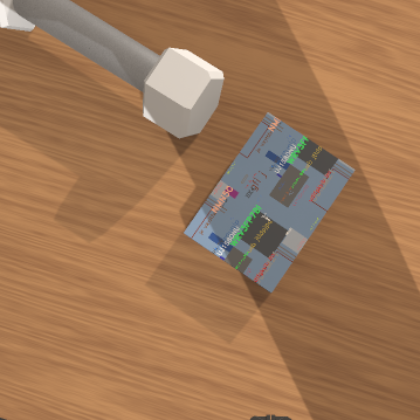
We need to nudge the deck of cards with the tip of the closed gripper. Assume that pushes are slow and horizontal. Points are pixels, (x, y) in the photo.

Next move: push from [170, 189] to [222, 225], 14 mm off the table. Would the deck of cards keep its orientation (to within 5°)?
No.

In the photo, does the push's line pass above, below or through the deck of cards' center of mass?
Below it

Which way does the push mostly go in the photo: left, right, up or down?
right
